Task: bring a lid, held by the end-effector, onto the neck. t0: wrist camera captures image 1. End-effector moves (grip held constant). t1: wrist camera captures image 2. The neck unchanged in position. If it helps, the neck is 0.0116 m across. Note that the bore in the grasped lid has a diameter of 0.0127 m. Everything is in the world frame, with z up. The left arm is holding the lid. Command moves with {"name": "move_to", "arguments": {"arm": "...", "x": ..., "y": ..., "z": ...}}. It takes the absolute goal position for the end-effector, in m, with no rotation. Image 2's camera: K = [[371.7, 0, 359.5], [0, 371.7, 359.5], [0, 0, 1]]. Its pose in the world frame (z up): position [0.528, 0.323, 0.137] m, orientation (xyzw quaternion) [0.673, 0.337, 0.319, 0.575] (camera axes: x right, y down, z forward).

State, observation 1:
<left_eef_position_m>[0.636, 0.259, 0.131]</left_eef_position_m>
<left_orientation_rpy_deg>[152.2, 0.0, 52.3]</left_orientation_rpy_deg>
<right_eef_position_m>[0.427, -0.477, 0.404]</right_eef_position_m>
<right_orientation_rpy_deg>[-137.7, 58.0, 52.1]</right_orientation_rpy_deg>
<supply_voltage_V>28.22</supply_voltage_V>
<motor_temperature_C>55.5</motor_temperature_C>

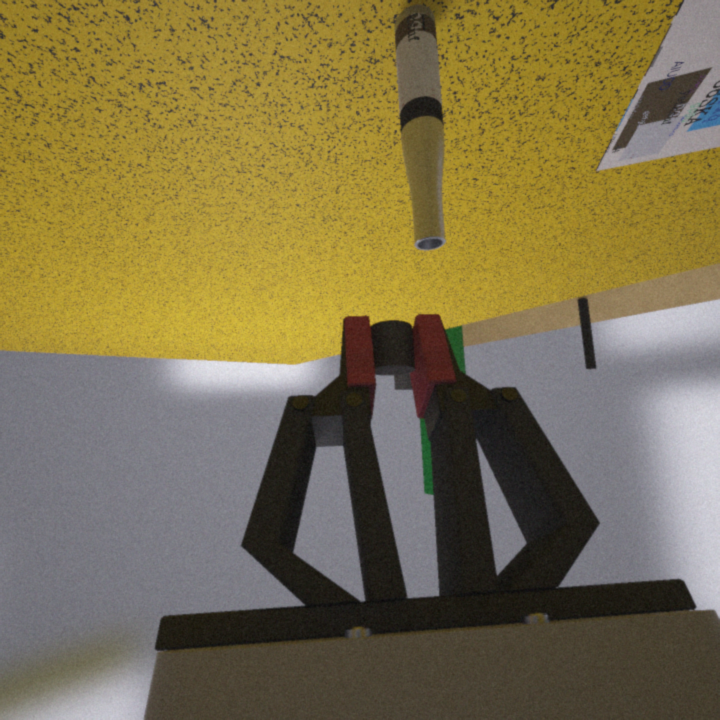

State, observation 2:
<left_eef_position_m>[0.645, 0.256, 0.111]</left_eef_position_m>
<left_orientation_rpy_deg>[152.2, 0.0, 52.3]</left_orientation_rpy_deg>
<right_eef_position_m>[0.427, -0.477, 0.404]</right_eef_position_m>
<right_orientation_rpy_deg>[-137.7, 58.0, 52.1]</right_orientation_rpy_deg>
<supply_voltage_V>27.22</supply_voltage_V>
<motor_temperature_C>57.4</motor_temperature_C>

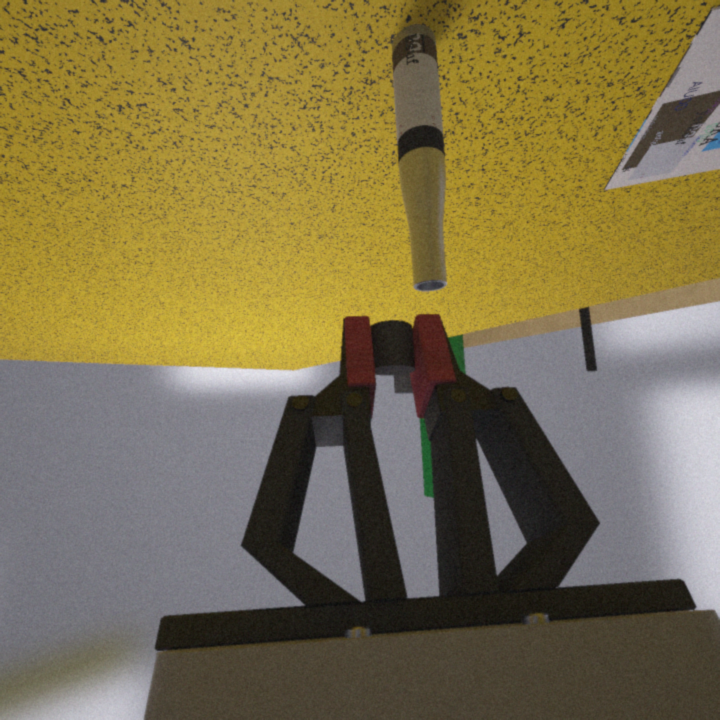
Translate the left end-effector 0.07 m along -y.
{"name": "move_to", "arguments": {"arm": "left", "x": 0.645, "y": 0.186, "z": 0.111}}
